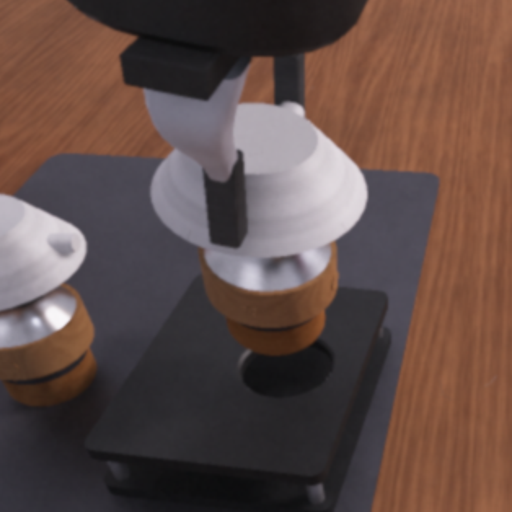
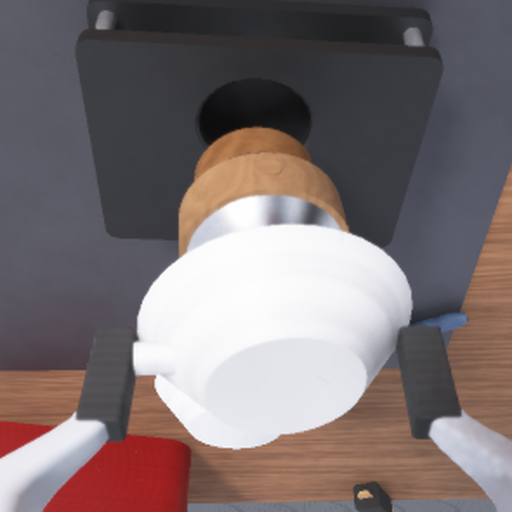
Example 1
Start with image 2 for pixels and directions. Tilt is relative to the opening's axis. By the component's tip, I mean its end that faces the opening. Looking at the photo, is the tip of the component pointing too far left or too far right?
It's pointing too far left.

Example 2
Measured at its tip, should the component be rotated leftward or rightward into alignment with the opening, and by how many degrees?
Rightward, 6°

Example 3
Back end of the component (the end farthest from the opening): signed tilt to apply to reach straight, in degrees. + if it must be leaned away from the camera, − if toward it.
7°

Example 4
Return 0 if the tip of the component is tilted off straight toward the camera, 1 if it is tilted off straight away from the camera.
1
